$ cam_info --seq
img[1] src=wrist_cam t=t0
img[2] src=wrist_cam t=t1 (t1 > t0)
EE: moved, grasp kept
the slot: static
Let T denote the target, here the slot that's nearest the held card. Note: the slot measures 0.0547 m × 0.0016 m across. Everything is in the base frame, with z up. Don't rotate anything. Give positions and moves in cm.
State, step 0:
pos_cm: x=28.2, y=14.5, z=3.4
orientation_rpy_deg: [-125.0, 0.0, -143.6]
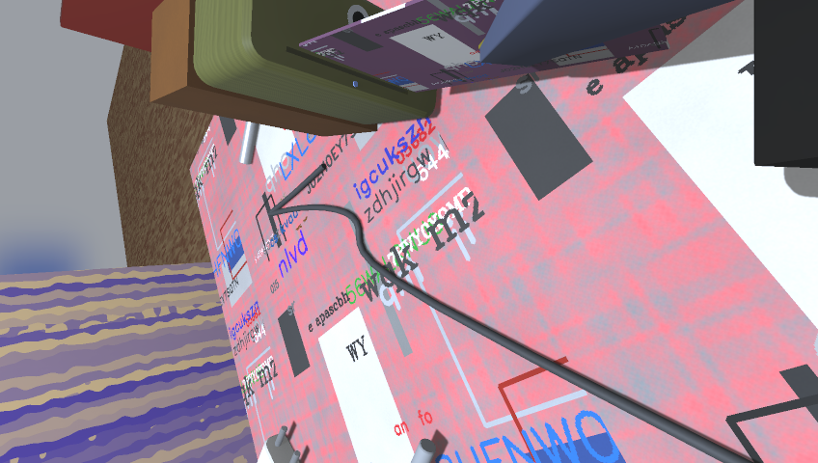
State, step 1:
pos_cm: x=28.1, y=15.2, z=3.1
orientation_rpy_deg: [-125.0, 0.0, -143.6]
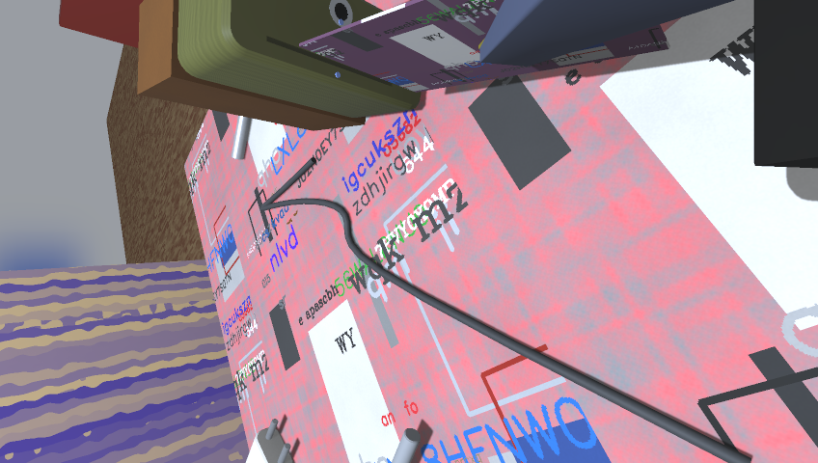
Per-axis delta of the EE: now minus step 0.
x=-0.1, y=0.7, z=-0.3
